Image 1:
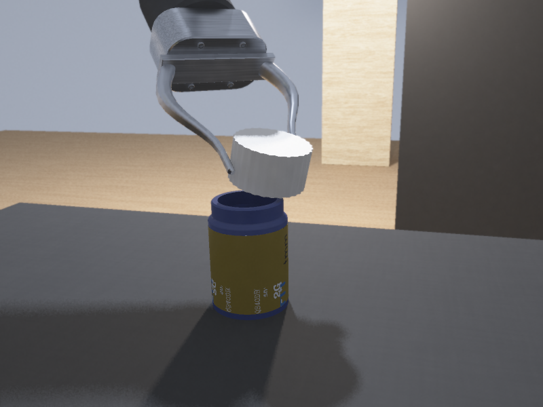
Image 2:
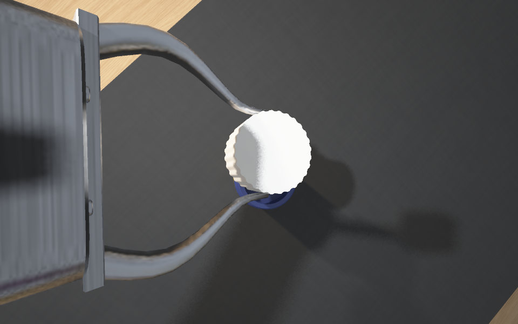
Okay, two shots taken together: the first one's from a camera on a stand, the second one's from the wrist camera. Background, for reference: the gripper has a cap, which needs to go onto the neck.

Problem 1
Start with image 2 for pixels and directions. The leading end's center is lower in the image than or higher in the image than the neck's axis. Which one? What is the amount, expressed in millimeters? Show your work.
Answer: Leading end at (259, 155), neck at (267, 179)
Gap along the axis ≈ 7.9 mm
Pushed straight on, it lands at (257, 155)
Its miss has a component of 23.9 px up in the image
Scale that way ≈ 1.27 px/mm
Offset = 23.9 / 1.27 = 18.8 mm
Answer: Higher, 18.8 mm
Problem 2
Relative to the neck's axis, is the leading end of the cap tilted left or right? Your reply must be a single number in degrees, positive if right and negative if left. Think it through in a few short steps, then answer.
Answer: Leading end at (259, 155)
20 mm back along its center line: (270, 153)
If it were straight, that would be at (263, 155)
The difference has a component of 6.8 px right
At about 1.49 px/mm, that's 6.8 / 1.49 = 4.6 mm
Its rear end leans asin(4.6 / 20) = 13° that way, so its leading end points left
Answer: -13
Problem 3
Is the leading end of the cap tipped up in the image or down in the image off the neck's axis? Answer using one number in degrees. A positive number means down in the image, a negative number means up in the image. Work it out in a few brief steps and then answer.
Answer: Leading end at (259, 155)
20 mm back along its center line: (270, 153)
If it were straight, that would be at (263, 155)
The difference has a component of 2.4 px up in the image
At about 1.51 px/mm, that's 2.4 / 1.51 = 1.6 mm
Its rear end leans asin(1.6 / 20) = 5° that way, so its leading end points down in the image
Answer: 5
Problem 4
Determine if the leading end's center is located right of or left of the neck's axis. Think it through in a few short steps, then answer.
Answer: Leading end at (259, 155), neck at (267, 179)
Gap along the axis ≈ 7.9 mm
Pushed straight on, it lands at (257, 155)
Its miss has a component of 10.0 px left
Scale that way ≈ 1.25 px/mm
Offset = 10.0 / 1.25 = 8.0 mm
Answer: Left
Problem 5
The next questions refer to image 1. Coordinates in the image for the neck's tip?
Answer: (247, 198)
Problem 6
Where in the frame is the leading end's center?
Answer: (266, 180)
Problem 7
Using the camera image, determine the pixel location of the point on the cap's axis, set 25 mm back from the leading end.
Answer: (272, 146)
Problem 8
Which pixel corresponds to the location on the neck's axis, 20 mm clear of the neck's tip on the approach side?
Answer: (246, 169)
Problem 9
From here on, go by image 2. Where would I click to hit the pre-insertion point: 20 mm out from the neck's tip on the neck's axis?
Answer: (272, 182)
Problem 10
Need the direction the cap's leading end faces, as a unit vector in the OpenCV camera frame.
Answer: [-0.36, 0.06, 0.93]
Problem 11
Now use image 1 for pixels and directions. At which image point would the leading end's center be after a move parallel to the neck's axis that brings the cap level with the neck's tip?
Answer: (266, 192)
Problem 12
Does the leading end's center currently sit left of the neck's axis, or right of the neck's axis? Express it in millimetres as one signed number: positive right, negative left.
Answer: 13.1
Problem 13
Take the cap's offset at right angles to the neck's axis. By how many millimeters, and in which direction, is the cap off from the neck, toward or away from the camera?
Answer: 15.7 mm away from the camera
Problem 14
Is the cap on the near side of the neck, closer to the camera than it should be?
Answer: No
